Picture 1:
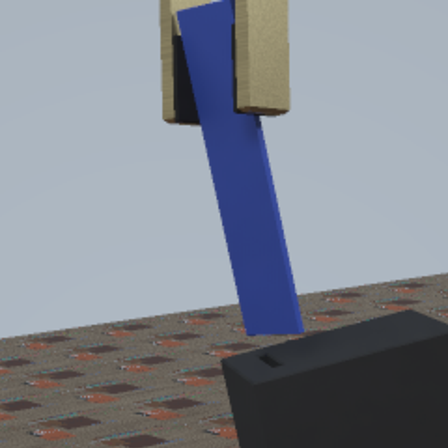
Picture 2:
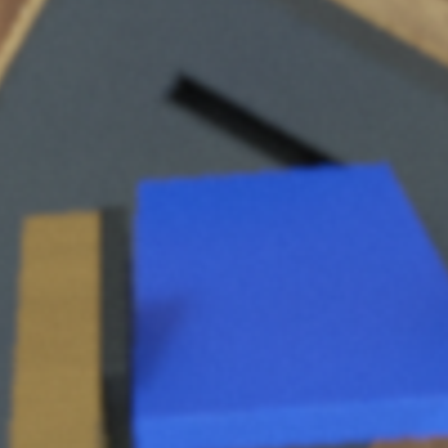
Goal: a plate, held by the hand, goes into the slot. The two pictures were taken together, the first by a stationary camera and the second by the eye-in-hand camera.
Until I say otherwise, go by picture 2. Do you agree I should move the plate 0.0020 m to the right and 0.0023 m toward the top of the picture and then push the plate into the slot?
Not yet. Roll the plate 34 deg clockwise, as seen from its tail end. Then make that move, and slide it straight in.
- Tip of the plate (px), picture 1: (275, 334)
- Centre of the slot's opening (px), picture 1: (269, 360)
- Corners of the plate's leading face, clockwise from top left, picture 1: (246, 335), (251, 333), (304, 332), (299, 334)
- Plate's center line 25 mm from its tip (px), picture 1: (257, 250)
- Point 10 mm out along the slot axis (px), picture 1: (262, 327)
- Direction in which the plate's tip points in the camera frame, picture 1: [0.22, 0.93, 0.28]
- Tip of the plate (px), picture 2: (263, 185)
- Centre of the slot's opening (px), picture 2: (282, 147)
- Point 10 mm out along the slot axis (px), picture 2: (288, 163)
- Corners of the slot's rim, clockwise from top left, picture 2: (182, 72), (398, 194), (382, 222), (166, 100)
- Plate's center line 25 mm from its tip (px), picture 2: (275, 231)
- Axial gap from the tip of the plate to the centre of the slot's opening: 0.0072 m
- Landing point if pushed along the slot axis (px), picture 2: (260, 174)
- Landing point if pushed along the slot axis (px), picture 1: (280, 357)
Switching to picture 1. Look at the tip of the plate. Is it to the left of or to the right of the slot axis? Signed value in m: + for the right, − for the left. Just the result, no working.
0.0030
